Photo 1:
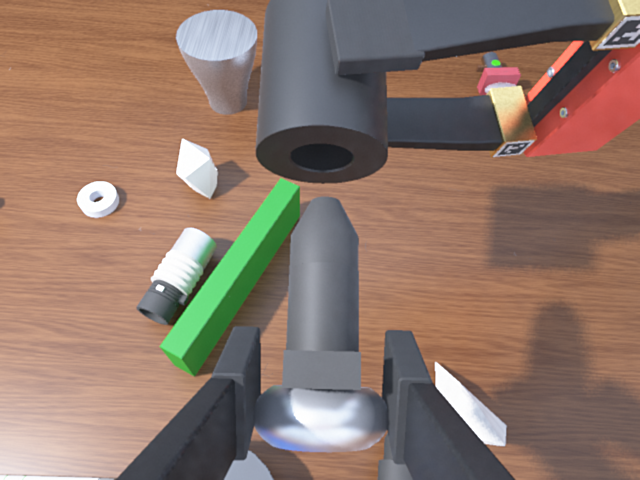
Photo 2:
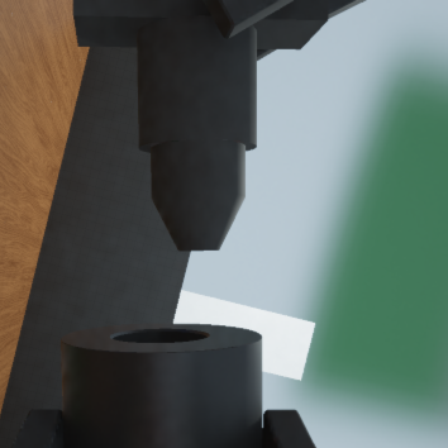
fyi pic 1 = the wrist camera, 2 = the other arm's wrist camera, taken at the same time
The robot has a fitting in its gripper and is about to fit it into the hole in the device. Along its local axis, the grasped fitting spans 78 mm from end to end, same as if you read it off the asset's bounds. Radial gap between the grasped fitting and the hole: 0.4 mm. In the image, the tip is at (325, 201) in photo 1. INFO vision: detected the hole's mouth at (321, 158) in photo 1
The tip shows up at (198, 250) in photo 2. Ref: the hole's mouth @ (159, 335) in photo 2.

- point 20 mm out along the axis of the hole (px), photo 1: (320, 208)
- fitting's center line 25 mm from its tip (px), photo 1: (324, 271)
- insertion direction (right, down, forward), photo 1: [0.02, -0.96, 0.29]
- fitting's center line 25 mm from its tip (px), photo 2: (197, 148)
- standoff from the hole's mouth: 21.2 mm
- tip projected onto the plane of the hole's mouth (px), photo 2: (199, 335)
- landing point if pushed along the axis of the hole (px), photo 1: (326, 147)
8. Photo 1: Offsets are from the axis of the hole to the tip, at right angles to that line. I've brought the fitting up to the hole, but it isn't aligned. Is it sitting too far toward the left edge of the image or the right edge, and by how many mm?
The right edge, 1.9 mm
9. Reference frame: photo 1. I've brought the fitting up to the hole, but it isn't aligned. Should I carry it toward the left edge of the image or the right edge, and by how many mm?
The left edge, 1.9 mm
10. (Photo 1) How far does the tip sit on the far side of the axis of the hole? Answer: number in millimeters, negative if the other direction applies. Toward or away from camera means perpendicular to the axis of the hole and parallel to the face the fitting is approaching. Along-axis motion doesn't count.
-9.9
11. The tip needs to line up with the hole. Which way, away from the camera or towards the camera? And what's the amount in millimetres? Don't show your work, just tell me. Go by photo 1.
9.9 mm away
